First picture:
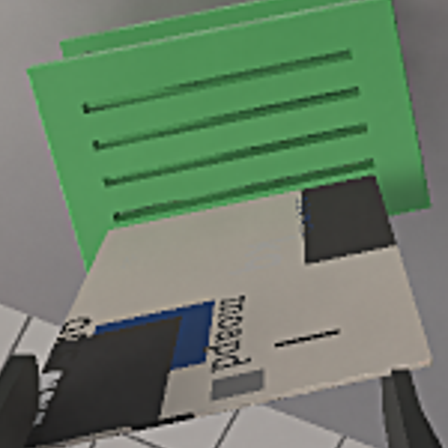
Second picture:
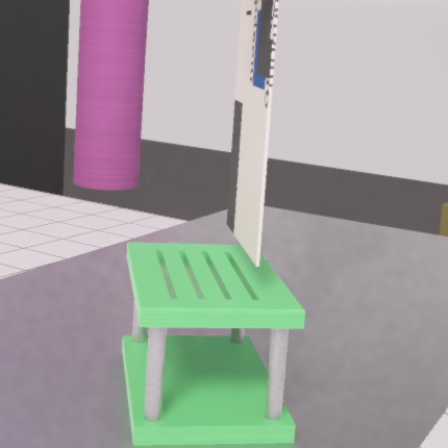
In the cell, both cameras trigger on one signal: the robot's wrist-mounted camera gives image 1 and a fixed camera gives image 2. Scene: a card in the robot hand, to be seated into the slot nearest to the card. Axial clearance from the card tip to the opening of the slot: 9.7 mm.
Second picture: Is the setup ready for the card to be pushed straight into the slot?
Yes. It's lined up and straight, so slide it straight in.
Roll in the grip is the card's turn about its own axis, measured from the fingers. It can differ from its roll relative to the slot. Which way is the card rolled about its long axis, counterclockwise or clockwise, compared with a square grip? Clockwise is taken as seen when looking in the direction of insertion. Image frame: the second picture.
Counterclockwise
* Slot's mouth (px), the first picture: (245, 190)
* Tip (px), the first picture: (243, 203)
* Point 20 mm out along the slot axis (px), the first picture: (241, 220)
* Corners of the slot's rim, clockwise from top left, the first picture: (114, 213), (371, 159), (373, 168), (117, 222)
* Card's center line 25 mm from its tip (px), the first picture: (238, 245)
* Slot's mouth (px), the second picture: (239, 273)
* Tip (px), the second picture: (241, 243)
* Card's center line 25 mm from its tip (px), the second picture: (246, 165)
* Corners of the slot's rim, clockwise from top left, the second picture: (223, 251), (229, 251), (259, 299), (252, 299)
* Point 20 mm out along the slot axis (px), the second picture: (244, 211)
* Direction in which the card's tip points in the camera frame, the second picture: [-0.07, 0.98, 0.18]
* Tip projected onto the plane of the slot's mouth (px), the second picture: (239, 273)
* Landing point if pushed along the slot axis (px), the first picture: (244, 189)
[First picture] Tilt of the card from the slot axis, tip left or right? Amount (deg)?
0°
